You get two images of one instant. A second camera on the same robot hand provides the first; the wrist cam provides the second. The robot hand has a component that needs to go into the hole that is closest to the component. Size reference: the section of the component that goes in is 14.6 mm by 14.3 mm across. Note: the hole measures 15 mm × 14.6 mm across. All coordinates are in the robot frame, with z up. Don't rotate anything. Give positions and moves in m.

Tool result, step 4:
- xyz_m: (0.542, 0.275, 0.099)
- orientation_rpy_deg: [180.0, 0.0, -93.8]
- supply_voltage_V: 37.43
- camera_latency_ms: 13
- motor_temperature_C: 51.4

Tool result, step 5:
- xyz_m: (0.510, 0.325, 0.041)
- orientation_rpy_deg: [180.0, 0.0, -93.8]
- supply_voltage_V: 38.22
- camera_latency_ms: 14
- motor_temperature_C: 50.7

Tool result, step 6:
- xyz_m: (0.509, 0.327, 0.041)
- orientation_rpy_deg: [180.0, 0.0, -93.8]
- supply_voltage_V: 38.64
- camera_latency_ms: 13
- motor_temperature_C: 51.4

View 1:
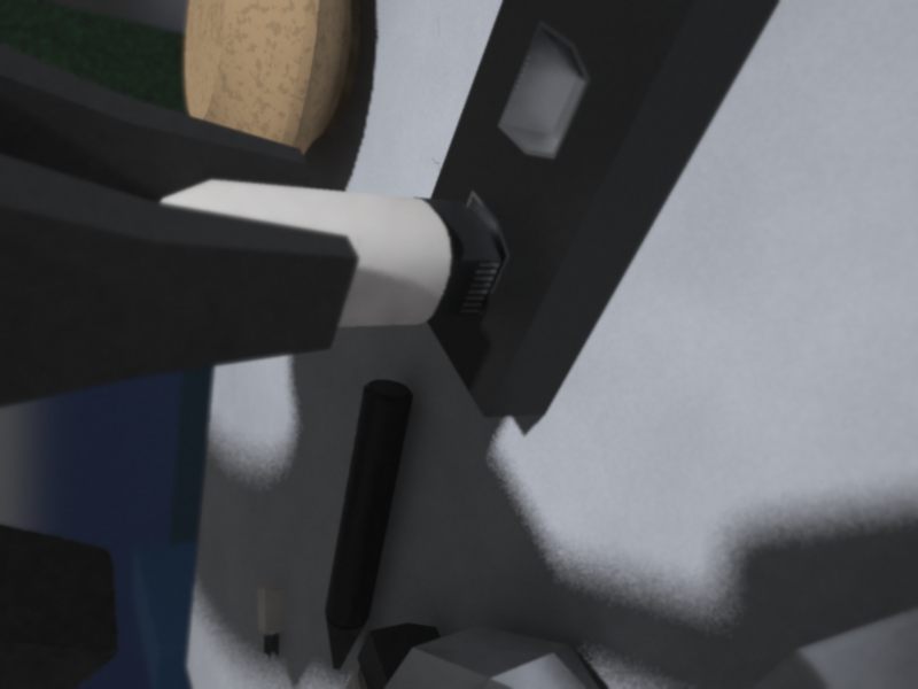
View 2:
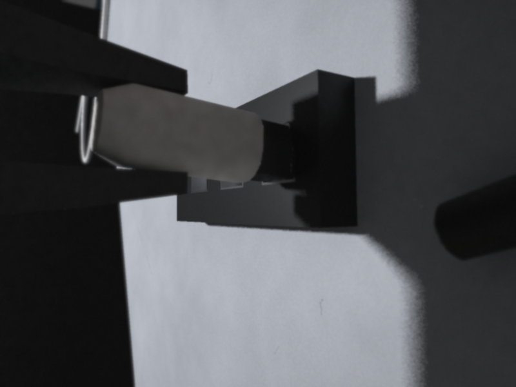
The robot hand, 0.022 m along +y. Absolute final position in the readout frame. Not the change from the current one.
(0.509, 0.349, 0.041)
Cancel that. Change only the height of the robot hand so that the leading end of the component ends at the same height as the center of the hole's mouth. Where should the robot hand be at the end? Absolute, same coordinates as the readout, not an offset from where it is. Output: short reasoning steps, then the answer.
Now at (0.509, 0.327, 0.041)
Move by (0.000, 0.000, -0.001)
x: 0.509 + 0.000 = 0.509
y: 0.327 + 0.000 = 0.327
z: 0.041 - 0.001 = 0.040
Answer: (0.509, 0.327, 0.040)
